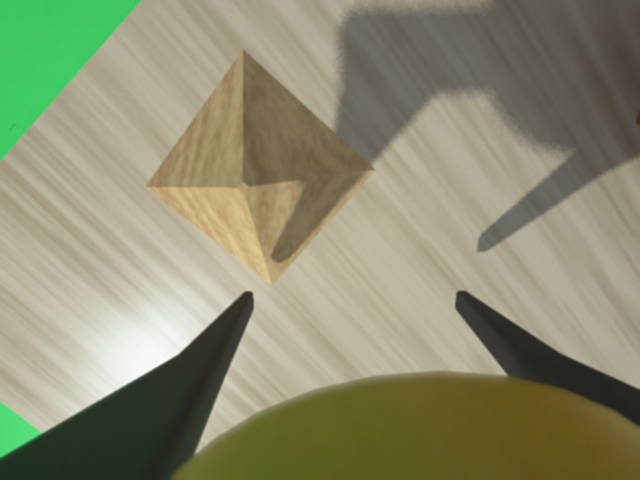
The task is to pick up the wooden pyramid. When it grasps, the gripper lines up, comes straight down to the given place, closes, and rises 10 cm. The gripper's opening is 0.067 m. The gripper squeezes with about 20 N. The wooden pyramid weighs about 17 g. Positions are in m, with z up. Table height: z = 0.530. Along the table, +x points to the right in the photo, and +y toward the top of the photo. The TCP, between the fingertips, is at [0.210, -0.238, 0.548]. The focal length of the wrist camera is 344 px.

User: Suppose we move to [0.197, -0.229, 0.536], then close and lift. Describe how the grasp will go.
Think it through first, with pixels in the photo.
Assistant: Open fingertips: [222, 264] and [409, 264]
Their height above the table: 0.006 m
Way in: clear.
The fingers overlap it by 0.002 m from their tips.
They meet a corner or a slope.
That's too steep for friction to hold.
Answer: It slips out as the fingers close.
